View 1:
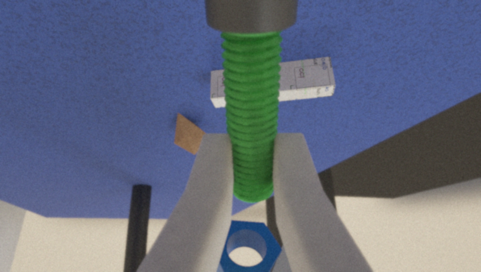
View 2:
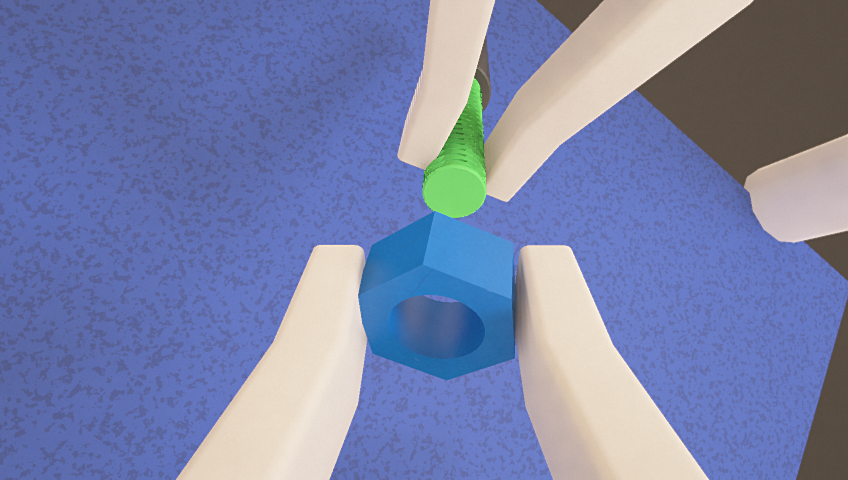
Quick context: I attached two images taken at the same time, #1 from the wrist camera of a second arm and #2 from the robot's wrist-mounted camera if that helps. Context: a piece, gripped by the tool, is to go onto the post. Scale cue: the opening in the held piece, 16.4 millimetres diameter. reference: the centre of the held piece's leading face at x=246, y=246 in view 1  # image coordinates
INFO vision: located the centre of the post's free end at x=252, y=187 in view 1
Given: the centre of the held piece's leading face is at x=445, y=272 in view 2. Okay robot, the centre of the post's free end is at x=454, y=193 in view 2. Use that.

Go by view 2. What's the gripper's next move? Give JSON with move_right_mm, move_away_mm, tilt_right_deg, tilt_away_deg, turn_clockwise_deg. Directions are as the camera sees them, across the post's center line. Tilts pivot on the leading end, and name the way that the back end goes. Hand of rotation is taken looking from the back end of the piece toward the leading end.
{"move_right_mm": 1.1, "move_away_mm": 3.8, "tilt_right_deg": 5, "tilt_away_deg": 0, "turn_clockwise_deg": 0}
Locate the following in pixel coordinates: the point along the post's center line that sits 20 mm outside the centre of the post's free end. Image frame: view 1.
x=252, y=223
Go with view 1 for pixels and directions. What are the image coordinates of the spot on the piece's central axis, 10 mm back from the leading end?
x=245, y=259
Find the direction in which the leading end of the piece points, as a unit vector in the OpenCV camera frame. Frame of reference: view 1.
[0.05, -0.80, -0.60]
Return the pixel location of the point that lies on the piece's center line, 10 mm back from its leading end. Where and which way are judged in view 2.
x=438, y=312
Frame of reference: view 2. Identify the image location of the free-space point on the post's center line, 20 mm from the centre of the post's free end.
x=452, y=248
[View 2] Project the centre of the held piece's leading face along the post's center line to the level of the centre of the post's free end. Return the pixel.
x=449, y=180
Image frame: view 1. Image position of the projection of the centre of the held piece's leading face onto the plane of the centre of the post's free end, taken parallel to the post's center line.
x=245, y=193
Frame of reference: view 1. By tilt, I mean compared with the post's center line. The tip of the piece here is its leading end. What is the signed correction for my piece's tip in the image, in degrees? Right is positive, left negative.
-4°
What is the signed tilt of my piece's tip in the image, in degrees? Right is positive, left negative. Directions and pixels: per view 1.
4°
